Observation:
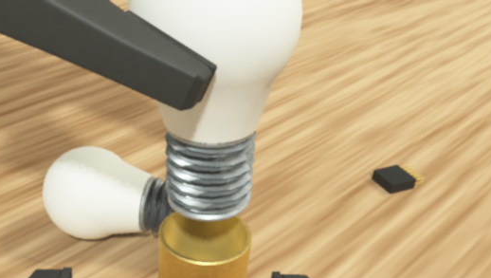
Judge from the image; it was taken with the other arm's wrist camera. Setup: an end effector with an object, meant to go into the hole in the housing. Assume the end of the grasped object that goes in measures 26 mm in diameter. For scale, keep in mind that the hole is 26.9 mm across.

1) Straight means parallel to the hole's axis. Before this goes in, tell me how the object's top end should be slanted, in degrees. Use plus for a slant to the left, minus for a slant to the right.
-2°

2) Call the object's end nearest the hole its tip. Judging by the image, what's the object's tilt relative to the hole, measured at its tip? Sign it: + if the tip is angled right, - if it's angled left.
2°

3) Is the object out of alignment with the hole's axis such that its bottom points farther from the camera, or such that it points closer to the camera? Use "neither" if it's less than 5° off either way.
neither
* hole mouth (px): (205, 232)
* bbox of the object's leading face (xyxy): [169, 178, 246, 221]
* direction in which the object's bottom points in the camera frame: [0.00, 0.80, 0.60]
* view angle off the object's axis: 56°
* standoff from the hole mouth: 13.3 mm
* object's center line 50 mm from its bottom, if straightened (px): (220, 34)
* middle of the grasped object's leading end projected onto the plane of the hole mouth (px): (205, 232)
